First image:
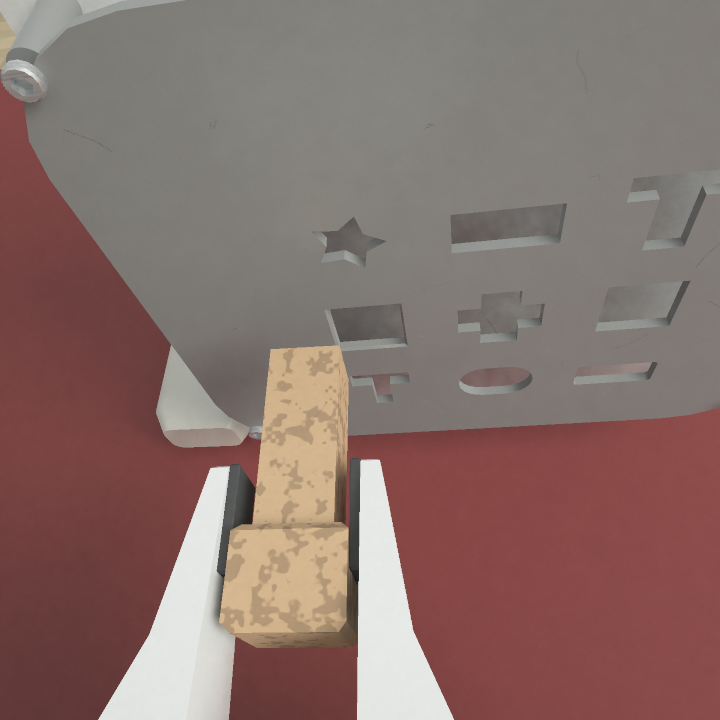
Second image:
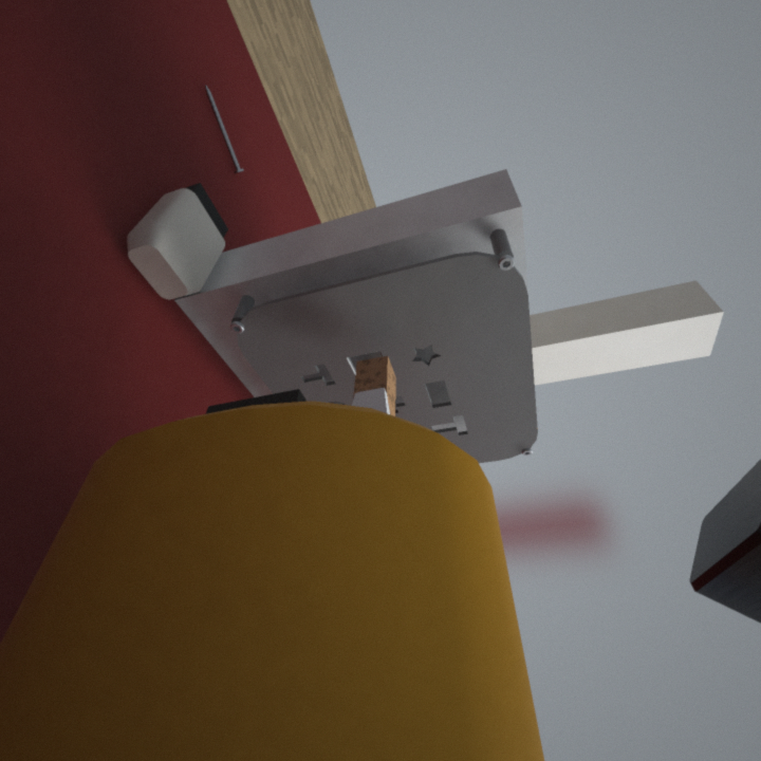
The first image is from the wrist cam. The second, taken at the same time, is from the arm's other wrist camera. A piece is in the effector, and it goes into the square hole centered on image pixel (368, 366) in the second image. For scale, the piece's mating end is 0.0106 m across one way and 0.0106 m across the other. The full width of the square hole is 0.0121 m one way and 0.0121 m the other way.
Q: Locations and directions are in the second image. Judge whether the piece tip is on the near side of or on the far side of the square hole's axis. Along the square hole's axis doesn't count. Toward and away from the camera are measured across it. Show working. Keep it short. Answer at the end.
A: The second image: tip at (376, 369), square hole at (368, 366)
The first image: tip at (311, 365), square hole at (367, 328)
Let g be the gap along the axis, d the offset away from the second image's camera, and s the offset to the right in the second image
s ≈ 2.8 mm
In the second image it looks 0.8 mm out along the axis: 0.72 g + 0.69 d - 0.01 s = 0.8
In the first image it looks -8.9 mm across the axis (right is positive): 0.97 d + 0.22 s = -8.9
Solving: g = 10.6 mm, d = -9.8 mm
So: near side
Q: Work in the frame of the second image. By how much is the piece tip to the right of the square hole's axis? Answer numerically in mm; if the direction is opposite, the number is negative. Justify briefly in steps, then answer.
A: Tip at (376, 369), square hole at (368, 366)
Gap along the axis ≈ 10.6 mm
Pushed straight in, it lands at (377, 347)
Its miss has a component of 7.7 px right
Scale that way ≈ 2.76 px/mm
Offset = 7.7 / 2.76 = 2.8 mm
So: 2.8
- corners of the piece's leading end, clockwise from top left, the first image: (270, 349), (339, 345), (348, 380), (285, 383)
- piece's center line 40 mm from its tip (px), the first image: (294, 640)
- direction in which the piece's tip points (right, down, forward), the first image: [0.01, -0.85, 0.53]
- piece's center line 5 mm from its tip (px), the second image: (376, 380)
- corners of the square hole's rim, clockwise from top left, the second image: (347, 358), (379, 351), (389, 374), (359, 380)
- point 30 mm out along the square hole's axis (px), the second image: (364, 433)
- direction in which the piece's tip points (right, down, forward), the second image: [0.03, -0.74, 0.67]
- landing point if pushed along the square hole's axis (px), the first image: (314, 311)
